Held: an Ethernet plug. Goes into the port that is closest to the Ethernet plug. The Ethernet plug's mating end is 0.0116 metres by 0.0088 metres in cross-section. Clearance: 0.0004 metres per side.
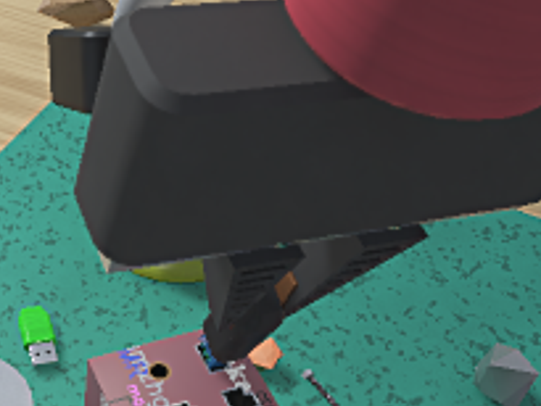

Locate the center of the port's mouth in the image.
(212, 356)

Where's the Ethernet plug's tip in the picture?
(212, 351)

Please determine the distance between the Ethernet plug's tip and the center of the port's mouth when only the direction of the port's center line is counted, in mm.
2

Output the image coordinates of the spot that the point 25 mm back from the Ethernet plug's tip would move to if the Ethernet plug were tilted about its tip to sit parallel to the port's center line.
(223, 307)

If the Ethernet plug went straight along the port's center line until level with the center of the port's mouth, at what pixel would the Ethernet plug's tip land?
(211, 355)

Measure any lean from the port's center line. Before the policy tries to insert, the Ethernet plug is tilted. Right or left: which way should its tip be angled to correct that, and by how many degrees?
Right, 12 degrees

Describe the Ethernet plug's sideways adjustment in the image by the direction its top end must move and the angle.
Left, 12°

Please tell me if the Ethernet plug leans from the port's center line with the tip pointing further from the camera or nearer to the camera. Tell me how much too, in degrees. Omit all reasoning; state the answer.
17 deg further

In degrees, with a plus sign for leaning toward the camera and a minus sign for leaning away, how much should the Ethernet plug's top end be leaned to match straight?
-17°

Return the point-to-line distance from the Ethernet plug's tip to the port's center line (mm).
1
